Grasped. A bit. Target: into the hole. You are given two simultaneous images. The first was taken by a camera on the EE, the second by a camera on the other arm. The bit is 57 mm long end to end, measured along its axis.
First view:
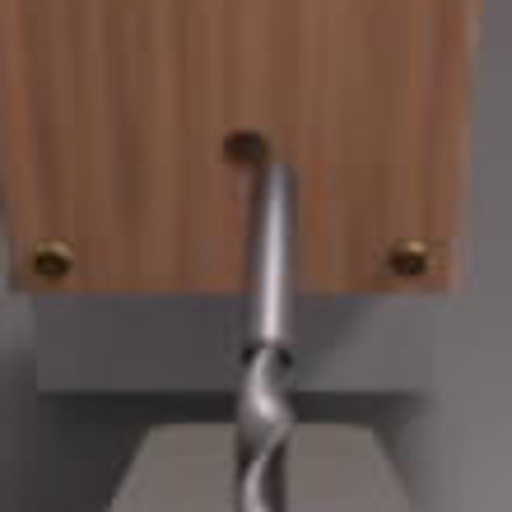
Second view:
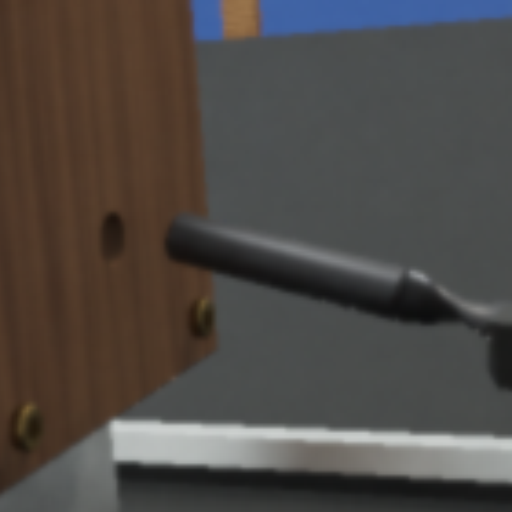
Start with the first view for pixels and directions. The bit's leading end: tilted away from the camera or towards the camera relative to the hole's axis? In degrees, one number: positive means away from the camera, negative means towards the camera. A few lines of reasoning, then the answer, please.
If it were straight, the bit would be seen about 30° from end-on
It's seen about 43° from end-on
Its rear end leans 43 - 30 = 13° away from the camera, so its leading end points towards the camera
=> -13
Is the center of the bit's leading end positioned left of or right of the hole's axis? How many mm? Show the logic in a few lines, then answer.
Leading end at (274, 180), hole at (245, 152)
Gap along the axis ≈ 5.7 mm
Pushed straight in, it lands at (274, 155)
Its miss has a component of 29.0 px right
Scale that way ≈ 8.93 px/mm
Offset = 29.0 / 8.93 = 3.2 mm
=> Right, 3.2 mm
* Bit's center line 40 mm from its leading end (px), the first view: (262, 473)
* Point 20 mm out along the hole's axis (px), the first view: (244, 248)
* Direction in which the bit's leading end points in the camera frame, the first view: [0.03, -0.75, 0.66]
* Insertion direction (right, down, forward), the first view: [0.00, -0.59, 0.81]
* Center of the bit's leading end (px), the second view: (174, 235)
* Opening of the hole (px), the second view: (112, 239)
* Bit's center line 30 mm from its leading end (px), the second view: (446, 307)
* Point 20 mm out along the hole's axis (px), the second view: (290, 241)
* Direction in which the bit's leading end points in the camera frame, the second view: [-0.83, -0.28, 0.48]
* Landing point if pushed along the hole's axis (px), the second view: (126, 235)
